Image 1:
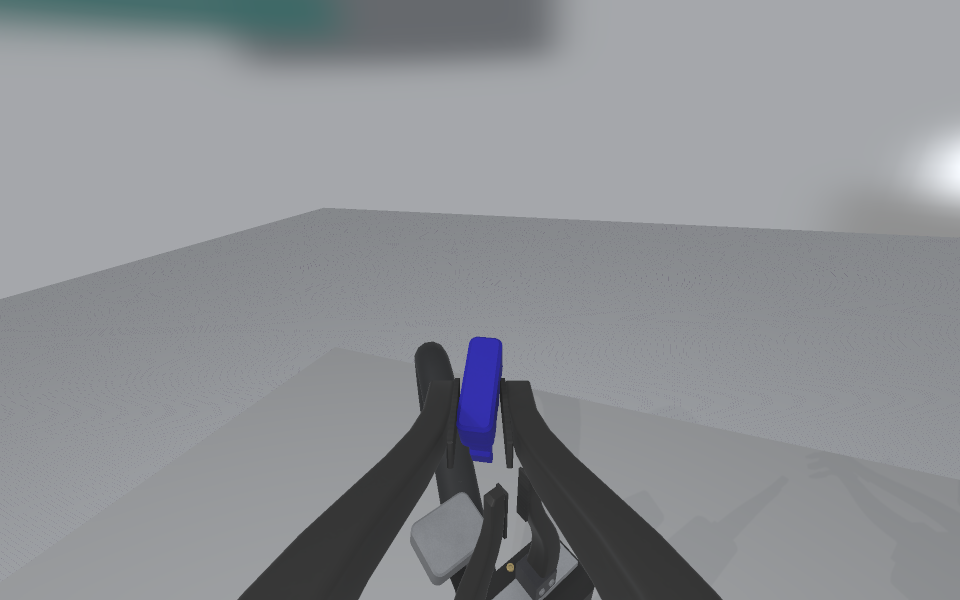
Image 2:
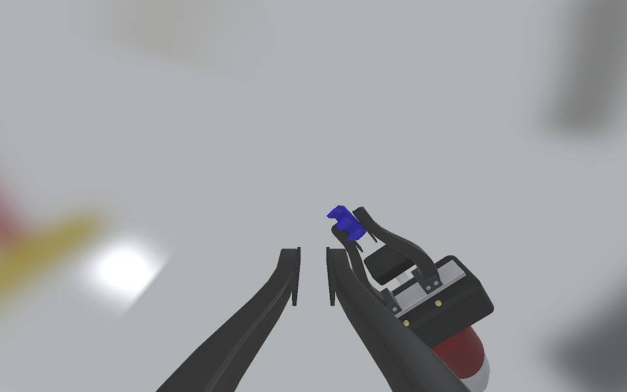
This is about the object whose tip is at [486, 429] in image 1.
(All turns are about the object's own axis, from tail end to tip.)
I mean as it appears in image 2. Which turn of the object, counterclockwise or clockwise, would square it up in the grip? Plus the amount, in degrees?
Clockwise, 7.7°
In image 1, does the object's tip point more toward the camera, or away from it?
Away
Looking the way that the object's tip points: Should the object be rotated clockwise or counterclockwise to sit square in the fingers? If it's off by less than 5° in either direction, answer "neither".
Counterclockwise
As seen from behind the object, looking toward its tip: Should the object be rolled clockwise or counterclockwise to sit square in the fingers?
Counterclockwise
